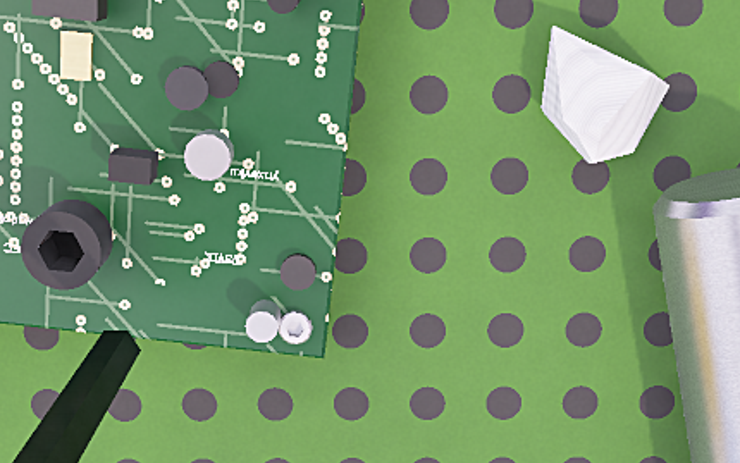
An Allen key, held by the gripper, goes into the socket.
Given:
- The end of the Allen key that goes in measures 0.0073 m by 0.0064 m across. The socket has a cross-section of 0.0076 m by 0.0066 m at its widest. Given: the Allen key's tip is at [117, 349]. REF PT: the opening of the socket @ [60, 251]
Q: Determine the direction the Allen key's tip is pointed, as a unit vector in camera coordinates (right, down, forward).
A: [0.00, -0.30, 0.96]
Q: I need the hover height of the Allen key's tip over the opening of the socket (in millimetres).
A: 14.5 mm
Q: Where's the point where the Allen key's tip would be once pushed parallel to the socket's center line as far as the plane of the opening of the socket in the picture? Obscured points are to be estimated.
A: [135, 321]
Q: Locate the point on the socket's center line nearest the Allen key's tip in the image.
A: [37, 274]
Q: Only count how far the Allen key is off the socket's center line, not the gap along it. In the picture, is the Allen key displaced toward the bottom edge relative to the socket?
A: Yes
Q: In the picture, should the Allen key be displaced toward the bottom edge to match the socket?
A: No
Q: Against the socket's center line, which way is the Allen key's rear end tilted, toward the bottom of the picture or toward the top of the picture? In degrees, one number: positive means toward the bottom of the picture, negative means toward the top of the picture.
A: -1.5
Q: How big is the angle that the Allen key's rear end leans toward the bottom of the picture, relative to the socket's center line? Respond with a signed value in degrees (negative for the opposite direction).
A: -1.5
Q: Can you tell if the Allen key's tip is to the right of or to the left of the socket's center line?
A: Right
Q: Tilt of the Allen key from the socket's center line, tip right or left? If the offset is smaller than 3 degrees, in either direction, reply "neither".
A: neither
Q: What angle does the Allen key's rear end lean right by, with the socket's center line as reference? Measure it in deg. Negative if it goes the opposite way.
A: +1.0
